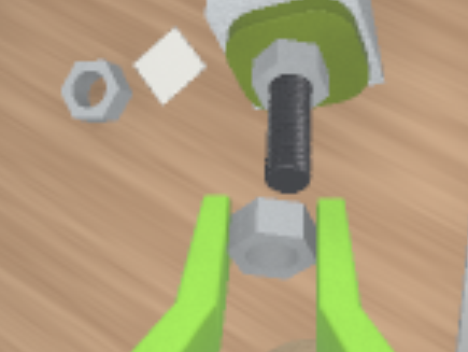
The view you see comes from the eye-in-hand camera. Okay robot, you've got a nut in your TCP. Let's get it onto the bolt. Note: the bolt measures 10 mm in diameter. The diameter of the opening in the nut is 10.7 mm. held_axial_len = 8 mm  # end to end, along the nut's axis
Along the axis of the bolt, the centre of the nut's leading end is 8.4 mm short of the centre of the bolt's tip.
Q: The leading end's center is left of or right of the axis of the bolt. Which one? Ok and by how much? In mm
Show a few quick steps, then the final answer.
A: Leading end at (273, 221), bolt at (287, 181)
Gap along the axis ≈ 8.4 mm
Pushed straight on, it lands at (275, 188)
Its miss has a component of 12.2 px left
Scale that way ≈ 4.71 px/mm
Offset = 12.2 / 4.71 = 2.6 mm
Answer: Left, 2.6 mm
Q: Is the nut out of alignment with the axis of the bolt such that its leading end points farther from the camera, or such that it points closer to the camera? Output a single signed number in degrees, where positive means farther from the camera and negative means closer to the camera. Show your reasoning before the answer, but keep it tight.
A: If it were straight, the nut would be seen about 56° from end-on
It's seen about 56° from end-on
Its back end leans 56 - 56 = 0°
Answer: 0
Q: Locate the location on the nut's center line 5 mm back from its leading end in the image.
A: (272, 241)
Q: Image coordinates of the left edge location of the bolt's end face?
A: (264, 180)
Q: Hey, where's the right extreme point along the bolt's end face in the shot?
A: (310, 182)
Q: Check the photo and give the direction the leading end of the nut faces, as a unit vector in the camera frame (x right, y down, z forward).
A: [0.03, -0.76, 0.65]
